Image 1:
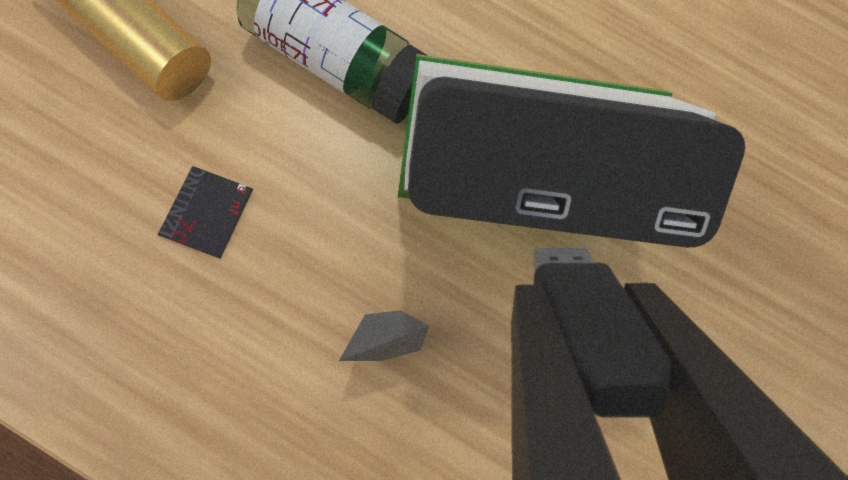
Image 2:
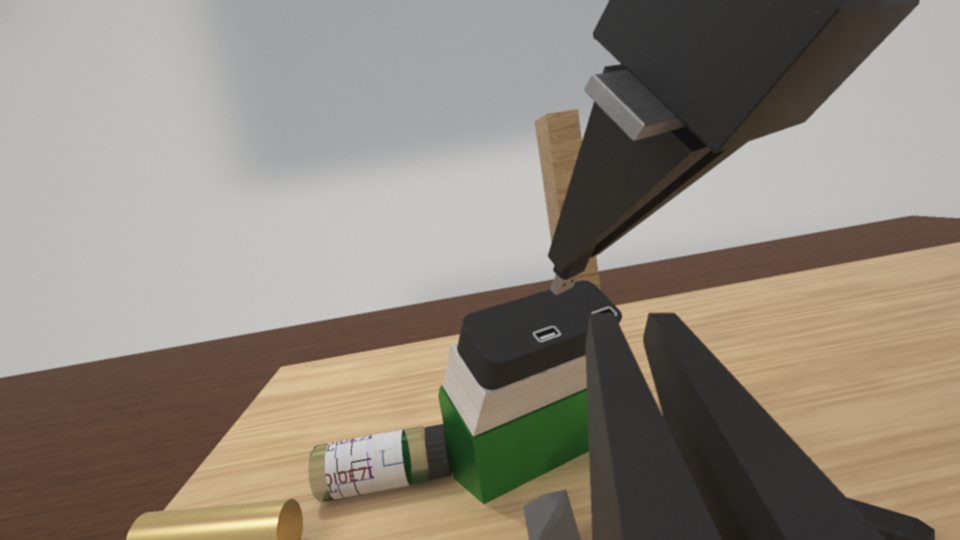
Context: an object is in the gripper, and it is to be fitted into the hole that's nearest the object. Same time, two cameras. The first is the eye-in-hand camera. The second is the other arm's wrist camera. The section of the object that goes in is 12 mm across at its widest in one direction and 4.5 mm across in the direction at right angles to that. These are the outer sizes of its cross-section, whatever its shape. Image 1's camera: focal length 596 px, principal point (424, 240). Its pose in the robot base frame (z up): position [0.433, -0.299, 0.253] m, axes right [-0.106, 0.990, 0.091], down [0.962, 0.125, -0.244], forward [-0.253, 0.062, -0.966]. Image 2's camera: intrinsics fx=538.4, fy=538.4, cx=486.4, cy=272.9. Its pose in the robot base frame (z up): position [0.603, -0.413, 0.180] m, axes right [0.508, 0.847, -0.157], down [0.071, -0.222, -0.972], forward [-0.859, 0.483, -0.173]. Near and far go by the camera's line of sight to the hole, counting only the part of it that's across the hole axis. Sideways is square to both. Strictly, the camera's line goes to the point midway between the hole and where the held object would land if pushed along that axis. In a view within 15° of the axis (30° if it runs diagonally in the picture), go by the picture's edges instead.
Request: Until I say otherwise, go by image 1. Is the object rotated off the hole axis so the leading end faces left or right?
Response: right
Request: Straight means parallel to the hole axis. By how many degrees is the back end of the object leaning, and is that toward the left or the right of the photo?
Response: 1.7°, toward the left.
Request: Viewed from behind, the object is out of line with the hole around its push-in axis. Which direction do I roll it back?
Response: Clockwise
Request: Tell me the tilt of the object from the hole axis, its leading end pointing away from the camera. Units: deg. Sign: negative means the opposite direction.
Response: -1.6
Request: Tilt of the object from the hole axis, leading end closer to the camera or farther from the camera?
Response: closer
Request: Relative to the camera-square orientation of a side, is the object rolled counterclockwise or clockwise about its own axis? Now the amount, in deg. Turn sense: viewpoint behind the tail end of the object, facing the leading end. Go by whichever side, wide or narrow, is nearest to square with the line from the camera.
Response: clockwise, 27.7°
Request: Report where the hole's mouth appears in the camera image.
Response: (543, 203)
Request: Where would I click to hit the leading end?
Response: (559, 256)
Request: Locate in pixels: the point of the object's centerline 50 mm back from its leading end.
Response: (628, 396)
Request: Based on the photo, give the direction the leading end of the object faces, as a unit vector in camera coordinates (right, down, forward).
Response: [0.00, -0.40, 0.92]
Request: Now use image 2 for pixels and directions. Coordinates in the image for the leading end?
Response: (561, 288)
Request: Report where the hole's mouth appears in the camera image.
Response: (546, 333)
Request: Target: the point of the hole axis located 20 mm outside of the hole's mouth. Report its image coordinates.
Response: (556, 307)
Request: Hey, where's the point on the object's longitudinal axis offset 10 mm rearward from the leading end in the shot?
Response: (567, 273)
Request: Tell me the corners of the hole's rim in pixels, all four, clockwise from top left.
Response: (534, 333), (553, 327), (559, 333), (540, 340)
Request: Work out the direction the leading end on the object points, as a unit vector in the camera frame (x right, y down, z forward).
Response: [-0.19, 0.72, 0.67]
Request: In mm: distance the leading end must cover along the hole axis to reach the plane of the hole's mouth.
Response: 35.3 mm
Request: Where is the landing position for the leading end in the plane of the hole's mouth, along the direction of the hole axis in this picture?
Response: (544, 337)
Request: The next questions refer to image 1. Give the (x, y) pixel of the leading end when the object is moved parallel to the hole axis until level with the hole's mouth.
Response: (531, 208)
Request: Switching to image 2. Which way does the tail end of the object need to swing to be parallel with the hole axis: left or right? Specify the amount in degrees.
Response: left, 1.6°
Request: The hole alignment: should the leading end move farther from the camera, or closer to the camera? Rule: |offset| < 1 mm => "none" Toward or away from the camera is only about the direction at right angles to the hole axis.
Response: farther
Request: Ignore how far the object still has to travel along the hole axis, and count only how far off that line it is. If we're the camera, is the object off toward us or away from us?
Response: toward us
